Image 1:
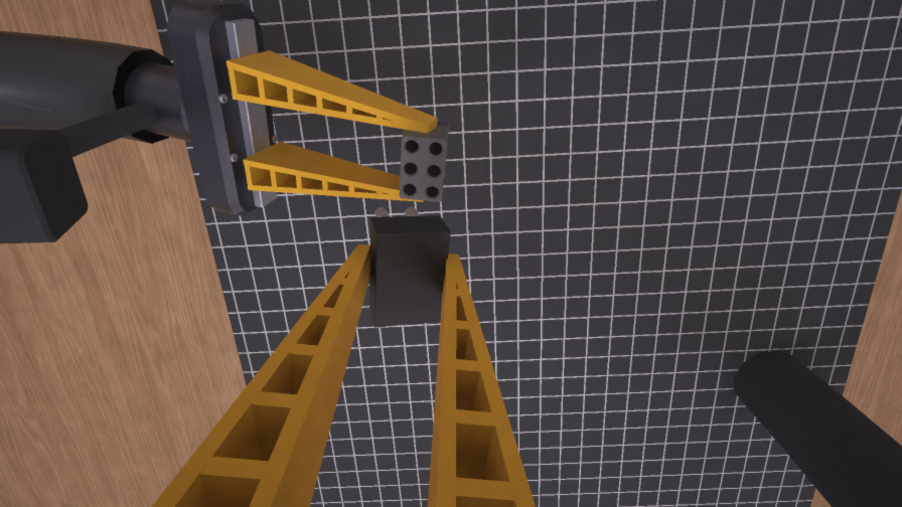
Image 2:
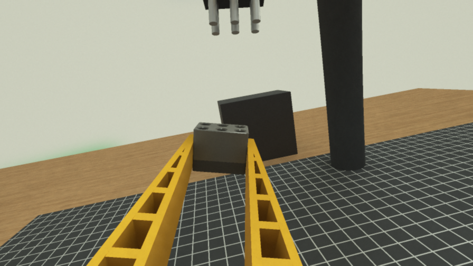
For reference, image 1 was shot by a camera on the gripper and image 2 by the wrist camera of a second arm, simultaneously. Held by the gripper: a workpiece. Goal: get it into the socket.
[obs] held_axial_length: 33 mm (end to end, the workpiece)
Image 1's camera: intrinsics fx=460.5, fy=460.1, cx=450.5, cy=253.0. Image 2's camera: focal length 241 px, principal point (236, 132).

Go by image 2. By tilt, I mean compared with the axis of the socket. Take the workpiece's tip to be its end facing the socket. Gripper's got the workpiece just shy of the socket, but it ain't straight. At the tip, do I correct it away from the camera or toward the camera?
Away
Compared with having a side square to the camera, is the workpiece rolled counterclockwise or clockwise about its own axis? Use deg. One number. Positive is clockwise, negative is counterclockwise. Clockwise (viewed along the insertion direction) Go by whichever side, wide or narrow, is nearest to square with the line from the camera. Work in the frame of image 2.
0.3
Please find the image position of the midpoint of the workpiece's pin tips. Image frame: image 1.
(394, 239)
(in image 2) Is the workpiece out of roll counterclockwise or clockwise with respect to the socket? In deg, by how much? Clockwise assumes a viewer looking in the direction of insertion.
1.0 degrees clockwise
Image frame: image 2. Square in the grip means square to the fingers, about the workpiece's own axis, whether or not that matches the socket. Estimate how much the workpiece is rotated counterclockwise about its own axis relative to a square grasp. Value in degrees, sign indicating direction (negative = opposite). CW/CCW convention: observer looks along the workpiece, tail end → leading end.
1.1
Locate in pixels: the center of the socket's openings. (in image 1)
(422, 170)
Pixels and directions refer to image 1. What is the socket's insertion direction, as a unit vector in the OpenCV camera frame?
[0.04, -0.56, 0.83]
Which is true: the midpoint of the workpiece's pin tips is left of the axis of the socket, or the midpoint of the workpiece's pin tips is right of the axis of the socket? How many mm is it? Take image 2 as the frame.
4.1 mm right
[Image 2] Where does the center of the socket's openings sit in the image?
(222, 127)
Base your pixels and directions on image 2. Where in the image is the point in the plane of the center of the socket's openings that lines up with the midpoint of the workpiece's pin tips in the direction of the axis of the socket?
(228, 129)
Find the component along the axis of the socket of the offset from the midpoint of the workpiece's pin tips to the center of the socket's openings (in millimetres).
61.1
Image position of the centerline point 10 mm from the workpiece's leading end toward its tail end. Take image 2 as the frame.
(234, 11)
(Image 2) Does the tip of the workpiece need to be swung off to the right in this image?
No.
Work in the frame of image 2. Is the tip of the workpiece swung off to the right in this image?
Yes.
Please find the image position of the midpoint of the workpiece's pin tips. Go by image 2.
(235, 27)
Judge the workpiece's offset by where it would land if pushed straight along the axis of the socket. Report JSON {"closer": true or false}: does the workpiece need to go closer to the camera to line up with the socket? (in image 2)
{"closer": false}
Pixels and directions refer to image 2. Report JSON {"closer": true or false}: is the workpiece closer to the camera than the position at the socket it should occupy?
{"closer": true}
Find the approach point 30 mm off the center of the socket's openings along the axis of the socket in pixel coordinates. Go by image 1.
(416, 197)
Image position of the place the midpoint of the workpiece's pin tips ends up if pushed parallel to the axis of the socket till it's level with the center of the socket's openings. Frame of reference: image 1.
(410, 177)
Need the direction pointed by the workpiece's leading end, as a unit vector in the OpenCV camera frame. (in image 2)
[0.05, 1.00, -0.06]
